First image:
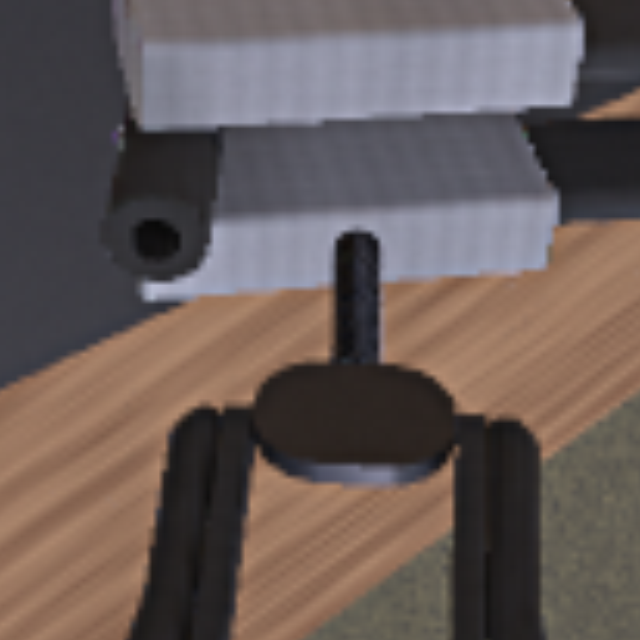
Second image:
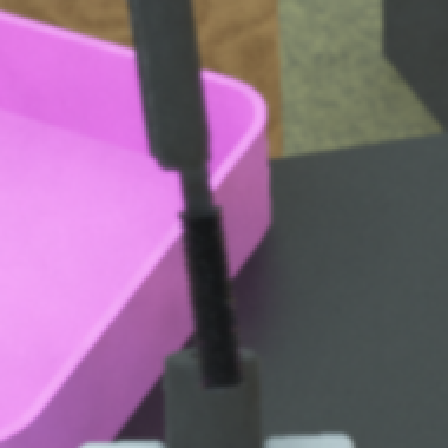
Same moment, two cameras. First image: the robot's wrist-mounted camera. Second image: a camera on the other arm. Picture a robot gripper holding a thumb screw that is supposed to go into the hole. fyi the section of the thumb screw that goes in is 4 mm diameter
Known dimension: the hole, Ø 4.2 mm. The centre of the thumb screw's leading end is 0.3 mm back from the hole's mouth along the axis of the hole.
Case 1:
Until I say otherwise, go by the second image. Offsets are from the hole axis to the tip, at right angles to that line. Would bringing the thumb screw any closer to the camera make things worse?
Yes
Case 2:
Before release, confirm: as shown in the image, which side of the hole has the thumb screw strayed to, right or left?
Right
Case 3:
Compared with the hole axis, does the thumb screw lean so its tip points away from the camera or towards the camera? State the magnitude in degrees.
away, 1°
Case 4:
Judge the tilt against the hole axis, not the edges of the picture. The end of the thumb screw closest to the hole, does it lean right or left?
It leans right.
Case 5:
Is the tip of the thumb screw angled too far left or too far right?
Too far right
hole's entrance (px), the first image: (155, 240)
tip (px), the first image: (357, 247)
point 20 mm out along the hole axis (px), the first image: (128, 394)
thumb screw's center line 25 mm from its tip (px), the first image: (353, 469)
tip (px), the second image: (223, 387)
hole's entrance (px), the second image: (211, 354)
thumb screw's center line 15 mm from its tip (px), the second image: (199, 210)
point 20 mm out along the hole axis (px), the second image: (203, 137)
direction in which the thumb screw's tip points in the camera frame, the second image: [0.13, 0.97, 0.20]
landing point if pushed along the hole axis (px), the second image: (223, 390)
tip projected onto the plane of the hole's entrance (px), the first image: (357, 245)
